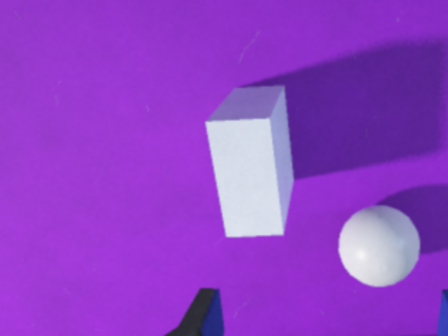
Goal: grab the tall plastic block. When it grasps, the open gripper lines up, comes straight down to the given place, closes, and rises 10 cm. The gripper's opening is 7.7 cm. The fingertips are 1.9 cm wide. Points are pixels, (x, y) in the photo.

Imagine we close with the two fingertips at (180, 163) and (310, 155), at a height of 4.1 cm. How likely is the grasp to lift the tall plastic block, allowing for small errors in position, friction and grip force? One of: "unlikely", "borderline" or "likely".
likely
